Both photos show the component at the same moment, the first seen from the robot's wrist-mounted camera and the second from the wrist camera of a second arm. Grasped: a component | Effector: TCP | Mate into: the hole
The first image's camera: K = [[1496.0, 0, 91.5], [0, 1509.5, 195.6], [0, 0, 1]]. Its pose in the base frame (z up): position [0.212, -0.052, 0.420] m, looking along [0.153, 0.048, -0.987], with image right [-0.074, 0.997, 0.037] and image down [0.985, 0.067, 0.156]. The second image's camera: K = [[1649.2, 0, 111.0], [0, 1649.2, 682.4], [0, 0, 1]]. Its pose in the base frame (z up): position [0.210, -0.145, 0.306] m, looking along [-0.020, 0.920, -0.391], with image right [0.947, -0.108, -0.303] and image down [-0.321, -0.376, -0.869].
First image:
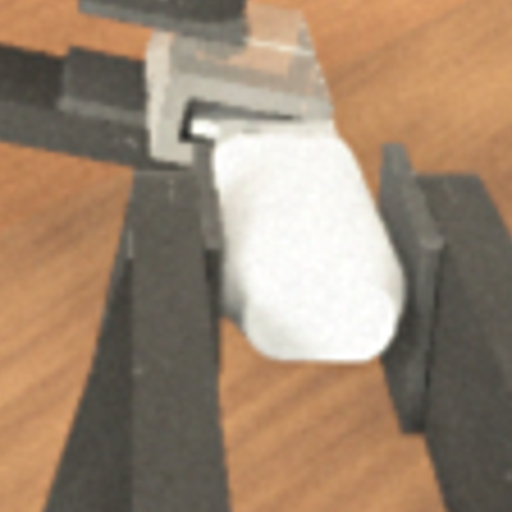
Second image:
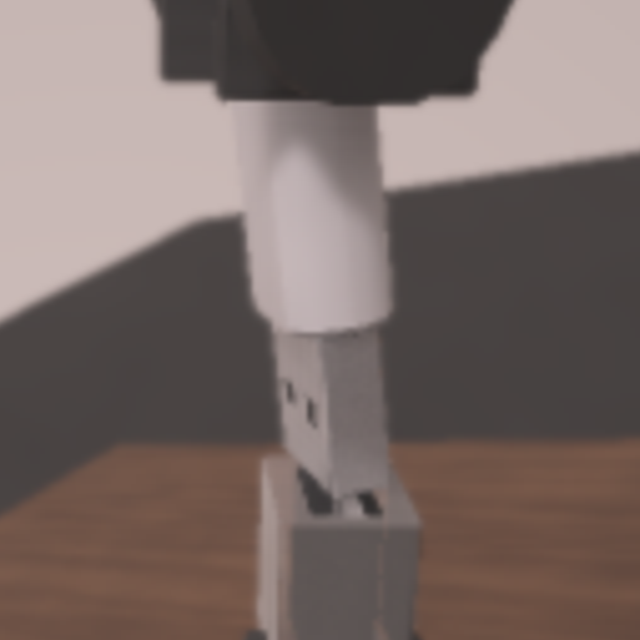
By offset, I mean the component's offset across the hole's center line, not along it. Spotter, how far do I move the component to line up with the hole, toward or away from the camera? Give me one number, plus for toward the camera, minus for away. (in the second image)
+3.5 mm

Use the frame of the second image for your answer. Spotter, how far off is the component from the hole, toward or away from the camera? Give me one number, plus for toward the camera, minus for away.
-3.5 mm

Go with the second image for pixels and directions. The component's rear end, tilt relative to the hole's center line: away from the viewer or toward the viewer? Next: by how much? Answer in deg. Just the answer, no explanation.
Toward, 5.0°

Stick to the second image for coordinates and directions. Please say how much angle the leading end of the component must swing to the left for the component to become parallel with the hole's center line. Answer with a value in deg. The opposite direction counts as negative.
7.9

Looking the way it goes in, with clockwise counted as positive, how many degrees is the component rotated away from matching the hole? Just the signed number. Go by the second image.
-11.7

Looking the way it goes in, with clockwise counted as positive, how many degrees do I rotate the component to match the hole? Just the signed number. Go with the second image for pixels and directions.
+11.7
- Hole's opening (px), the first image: (241, 130)
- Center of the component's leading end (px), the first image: (274, 142)
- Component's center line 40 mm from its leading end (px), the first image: (307, 275)
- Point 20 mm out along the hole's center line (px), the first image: (257, 218)
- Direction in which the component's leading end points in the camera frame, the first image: [0.05, -0.29, 0.95]
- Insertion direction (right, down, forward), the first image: [0.02, -0.44, 0.90]
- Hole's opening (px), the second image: (337, 490)
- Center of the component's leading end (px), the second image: (336, 467)
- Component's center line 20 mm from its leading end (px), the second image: (311, 200)
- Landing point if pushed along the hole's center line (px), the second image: (336, 476)
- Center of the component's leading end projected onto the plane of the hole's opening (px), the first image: (273, 139)
